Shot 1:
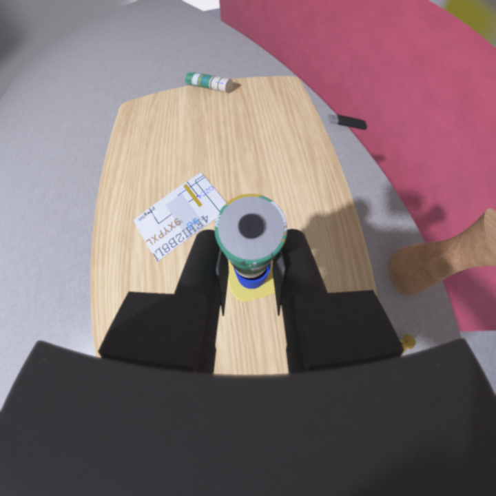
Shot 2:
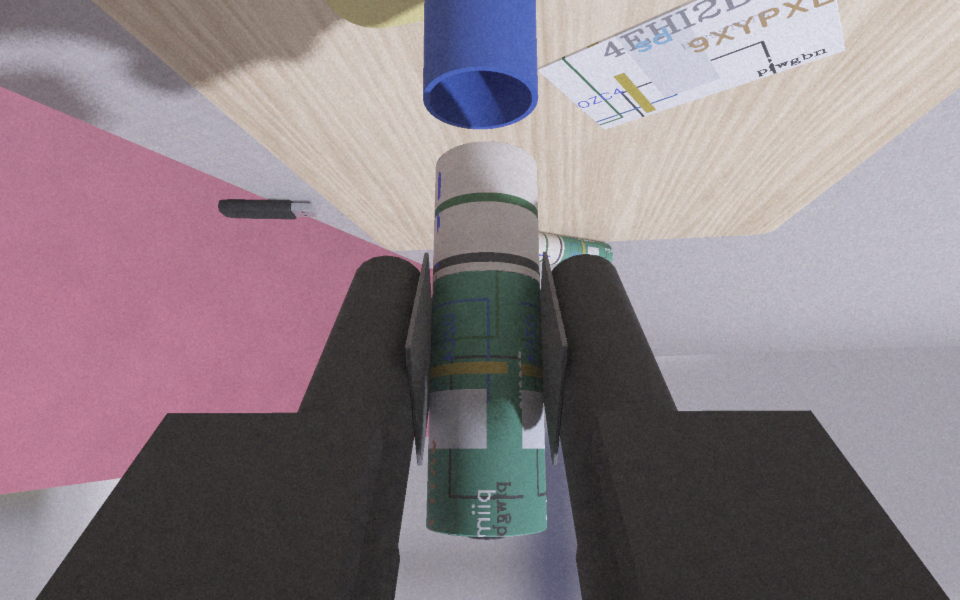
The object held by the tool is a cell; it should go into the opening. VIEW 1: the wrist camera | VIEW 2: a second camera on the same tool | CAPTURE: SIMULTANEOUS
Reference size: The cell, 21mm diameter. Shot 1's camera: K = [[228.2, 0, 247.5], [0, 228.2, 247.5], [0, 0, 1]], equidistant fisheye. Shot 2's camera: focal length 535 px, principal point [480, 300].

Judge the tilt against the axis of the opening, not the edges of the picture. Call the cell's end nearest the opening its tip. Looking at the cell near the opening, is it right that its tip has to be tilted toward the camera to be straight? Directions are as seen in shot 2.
Yes

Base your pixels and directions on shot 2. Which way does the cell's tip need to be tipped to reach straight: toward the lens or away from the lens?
Toward the lens, by 5°.
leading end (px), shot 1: [250, 259]
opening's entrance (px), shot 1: [251, 263]
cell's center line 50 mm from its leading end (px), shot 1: [250, 241]
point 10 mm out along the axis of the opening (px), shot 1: [252, 260]
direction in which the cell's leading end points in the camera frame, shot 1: [0.01, 0.19, 0.98]
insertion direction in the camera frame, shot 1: [0.01, 0.27, 0.96]
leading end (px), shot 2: [486, 167]
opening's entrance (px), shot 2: [480, 101]
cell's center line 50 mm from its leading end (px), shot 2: [486, 411]
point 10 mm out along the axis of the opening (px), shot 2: [480, 144]
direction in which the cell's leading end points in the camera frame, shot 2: [0.00, -0.96, 0.27]
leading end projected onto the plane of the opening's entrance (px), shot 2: [485, 98]
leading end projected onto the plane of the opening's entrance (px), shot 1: [250, 265]
